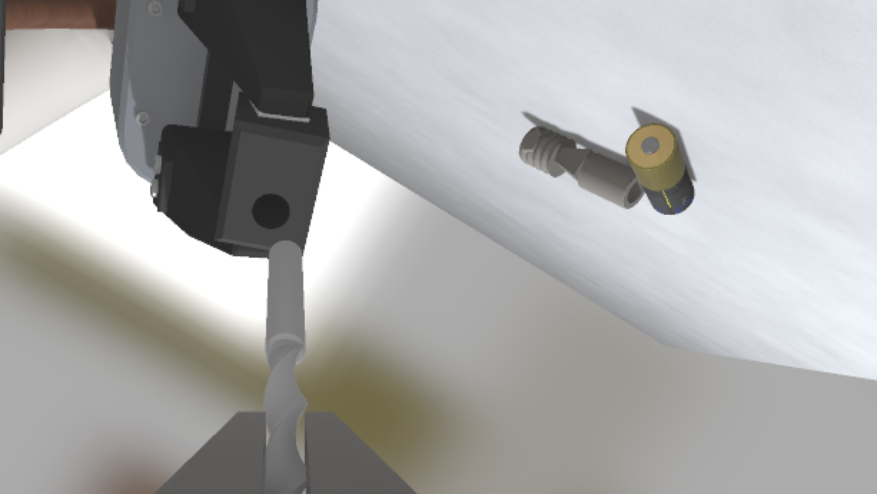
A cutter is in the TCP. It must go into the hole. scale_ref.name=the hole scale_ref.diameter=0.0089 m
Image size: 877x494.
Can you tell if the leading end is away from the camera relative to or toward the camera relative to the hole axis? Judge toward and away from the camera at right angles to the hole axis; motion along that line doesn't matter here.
away
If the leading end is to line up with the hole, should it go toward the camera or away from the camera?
toward
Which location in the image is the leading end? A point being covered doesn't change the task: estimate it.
[285, 254]
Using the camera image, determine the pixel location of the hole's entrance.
[271, 211]
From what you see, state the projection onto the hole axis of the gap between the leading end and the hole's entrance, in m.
0.0119
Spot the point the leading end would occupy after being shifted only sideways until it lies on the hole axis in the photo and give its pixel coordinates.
[270, 232]
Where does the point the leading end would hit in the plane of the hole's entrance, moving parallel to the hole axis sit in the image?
[285, 232]
